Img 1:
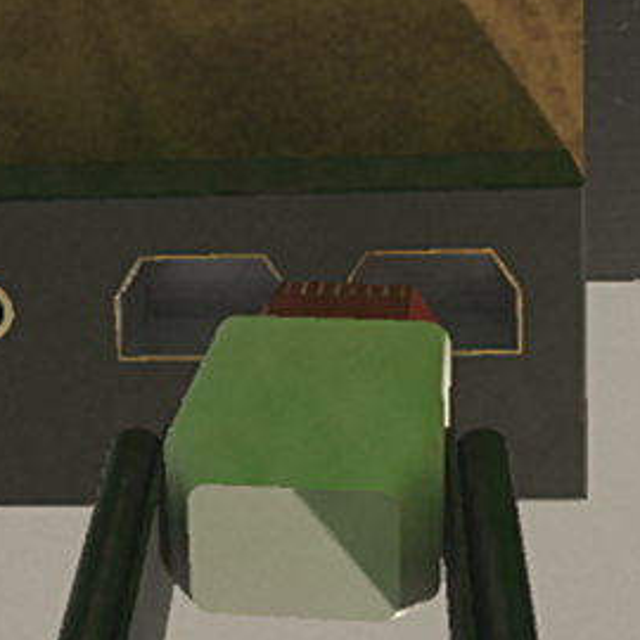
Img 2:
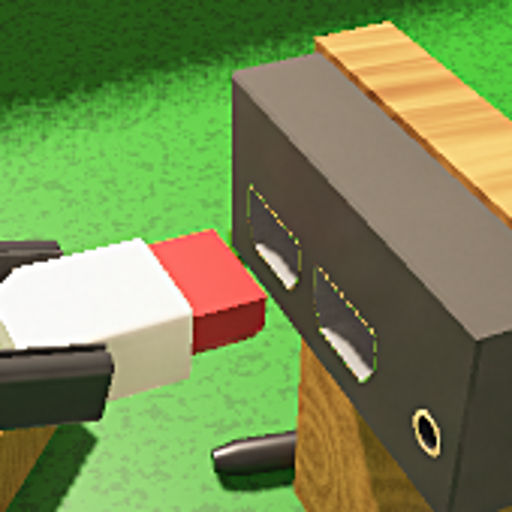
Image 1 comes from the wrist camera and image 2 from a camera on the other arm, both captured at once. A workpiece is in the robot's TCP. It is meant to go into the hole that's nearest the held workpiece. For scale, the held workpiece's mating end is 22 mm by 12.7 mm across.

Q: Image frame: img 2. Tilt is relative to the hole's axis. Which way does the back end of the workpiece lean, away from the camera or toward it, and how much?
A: Toward the camera, 4.3 degrees.
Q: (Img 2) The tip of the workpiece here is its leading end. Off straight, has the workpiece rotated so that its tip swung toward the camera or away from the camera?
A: Away from the camera
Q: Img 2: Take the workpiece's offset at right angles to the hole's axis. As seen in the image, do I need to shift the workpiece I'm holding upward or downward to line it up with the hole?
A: upward
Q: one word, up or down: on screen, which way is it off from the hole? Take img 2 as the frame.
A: down
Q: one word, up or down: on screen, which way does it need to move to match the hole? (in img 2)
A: up
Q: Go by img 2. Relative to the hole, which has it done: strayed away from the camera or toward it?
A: toward
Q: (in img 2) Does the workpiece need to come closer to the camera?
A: No.
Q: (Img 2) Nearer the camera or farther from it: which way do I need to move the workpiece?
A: Farther from it.
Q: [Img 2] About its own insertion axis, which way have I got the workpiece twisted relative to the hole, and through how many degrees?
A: Clockwise, through 2.0 degrees.
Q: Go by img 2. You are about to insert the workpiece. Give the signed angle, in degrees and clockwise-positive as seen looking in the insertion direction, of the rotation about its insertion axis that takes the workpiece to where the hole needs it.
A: -2.0°
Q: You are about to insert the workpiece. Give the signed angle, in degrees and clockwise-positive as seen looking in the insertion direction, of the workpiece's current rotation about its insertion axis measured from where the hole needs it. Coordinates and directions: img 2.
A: +2.0°
